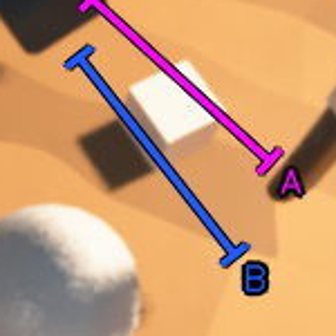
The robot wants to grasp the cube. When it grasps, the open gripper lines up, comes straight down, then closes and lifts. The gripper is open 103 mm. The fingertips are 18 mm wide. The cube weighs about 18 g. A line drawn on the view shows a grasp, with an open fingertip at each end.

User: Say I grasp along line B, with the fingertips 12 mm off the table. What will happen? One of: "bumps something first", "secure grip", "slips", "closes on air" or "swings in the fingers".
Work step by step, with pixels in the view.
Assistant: Open fingertips: [79, 57] and [234, 254]
Way in: clear.
The fingers overlap it by 16 mm from their tips.
Width at the pads: 27 mm
Once gripped, the pads press on it head-on.
Weight: about 18 g
Center of mass: [170, 116], 12 mm horizontally from the middle of where it's gripped
The pads can hold that.
Answer: secure grip
